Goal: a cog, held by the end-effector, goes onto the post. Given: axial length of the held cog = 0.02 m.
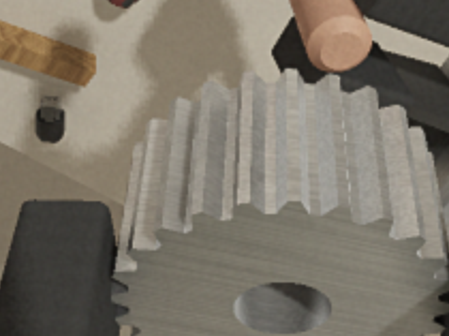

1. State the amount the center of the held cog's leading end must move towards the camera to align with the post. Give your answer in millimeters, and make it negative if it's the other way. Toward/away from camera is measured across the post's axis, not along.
-6
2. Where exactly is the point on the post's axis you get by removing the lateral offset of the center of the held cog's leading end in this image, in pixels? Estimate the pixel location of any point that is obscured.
[393, 177]
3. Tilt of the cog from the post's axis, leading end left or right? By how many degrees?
10° right
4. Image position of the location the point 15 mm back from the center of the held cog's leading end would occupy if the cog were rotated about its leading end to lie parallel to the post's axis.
[301, 264]
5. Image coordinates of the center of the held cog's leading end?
[281, 182]
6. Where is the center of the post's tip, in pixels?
[342, 51]
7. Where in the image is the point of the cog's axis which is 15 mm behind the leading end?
[282, 272]
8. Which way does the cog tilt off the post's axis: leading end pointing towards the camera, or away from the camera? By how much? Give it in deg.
3° towards
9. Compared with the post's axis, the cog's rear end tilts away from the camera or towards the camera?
away
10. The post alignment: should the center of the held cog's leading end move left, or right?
right
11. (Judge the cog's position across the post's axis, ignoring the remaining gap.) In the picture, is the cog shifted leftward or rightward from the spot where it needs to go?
It's shifted leftward.
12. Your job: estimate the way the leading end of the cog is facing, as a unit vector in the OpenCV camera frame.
[0.01, -0.73, 0.68]
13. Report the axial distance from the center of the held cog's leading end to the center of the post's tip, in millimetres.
32
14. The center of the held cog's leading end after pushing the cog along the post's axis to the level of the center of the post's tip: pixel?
[249, 52]
